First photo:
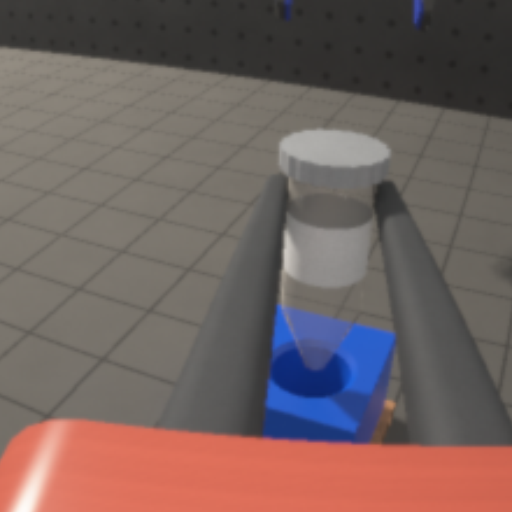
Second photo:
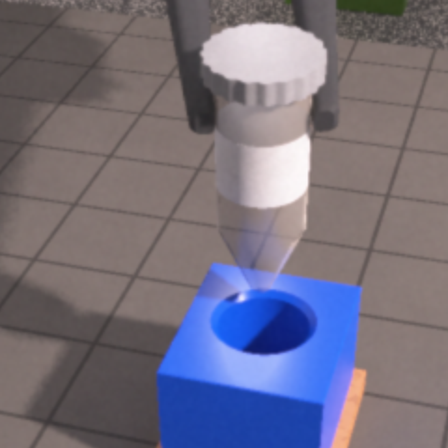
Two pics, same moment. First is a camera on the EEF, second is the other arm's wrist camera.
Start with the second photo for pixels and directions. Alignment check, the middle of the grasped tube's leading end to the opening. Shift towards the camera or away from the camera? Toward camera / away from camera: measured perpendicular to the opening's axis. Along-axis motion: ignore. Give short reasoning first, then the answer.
The second photo: lower end at (260, 285), opening at (263, 320)
The first photo: lower end at (315, 364), opening at (311, 367)
Let g be the gap along the axis, d the offset away from the second photo's camera, and s the offset to the right in the second photo
s ≈ -1.1 mm
In the second photo it looks 9.4 mm out along the axis: 0.78 g + 0.62 d = 9.4
In the first photo it looks 0.9 mm out along the axis: 0.77 g - 0.64 d + 0.02 s = 0.9
Solving: g = 6.7 mm, d = 6.7 mm
Final answer: towards
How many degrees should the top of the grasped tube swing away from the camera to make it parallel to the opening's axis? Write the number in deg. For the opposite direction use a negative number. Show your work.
Lower end at (260, 285)
50 mm back along its center line: (262, 119)
If it were straight, that would be at (263, 113)
The difference has a component of 5.6 px towards the camera
At about 2.03 px/mm, that's 5.6 / 2.03 = 2.8 mm
Its top leans asin(2.8 / 50) = 3° that way, so its lower end points away from the camera
Final answer: 3
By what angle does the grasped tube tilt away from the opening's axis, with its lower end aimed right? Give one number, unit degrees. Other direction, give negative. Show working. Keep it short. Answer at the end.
Lower end at (260, 285)
50 mm back along its center line: (262, 119)
If it were straight, that would be at (263, 113)
The difference has a component of 0.9 px left
At about 4.29 px/mm, that's 0.9 / 4.29 = 0.2 mm
Its top leans asin(0.2 / 50) = 0° that way
Final answer: 0
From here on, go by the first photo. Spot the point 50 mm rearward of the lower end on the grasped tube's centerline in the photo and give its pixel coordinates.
(330, 208)
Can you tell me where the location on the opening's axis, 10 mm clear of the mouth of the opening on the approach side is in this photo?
(314, 341)
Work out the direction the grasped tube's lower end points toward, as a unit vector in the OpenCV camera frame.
[-0.02, 0.92, 0.38]
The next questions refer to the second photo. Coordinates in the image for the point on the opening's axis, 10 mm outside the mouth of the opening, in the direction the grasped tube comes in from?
(264, 290)
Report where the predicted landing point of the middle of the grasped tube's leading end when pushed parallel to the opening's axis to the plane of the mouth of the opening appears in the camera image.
(259, 305)
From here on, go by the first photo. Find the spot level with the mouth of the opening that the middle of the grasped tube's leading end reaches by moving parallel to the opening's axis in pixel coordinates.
(313, 381)
